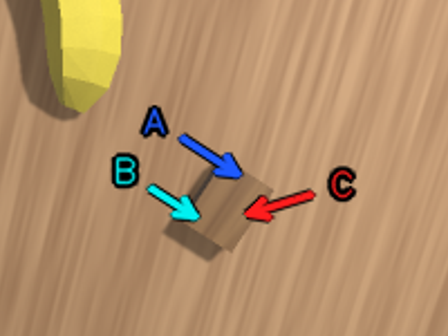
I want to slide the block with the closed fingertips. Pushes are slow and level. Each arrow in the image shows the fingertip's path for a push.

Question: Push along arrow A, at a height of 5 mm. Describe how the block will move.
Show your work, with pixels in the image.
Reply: The push goes from (183, 138) to (237, 173).
In the image, it goes mostly right.
The center of mass is at (225, 204).
The push's line passes above the center of mass.
Pushing right, above the center of mass, turns it clockwise.
Answer: It slides, and turns clockwise by about 30° (seen from above).
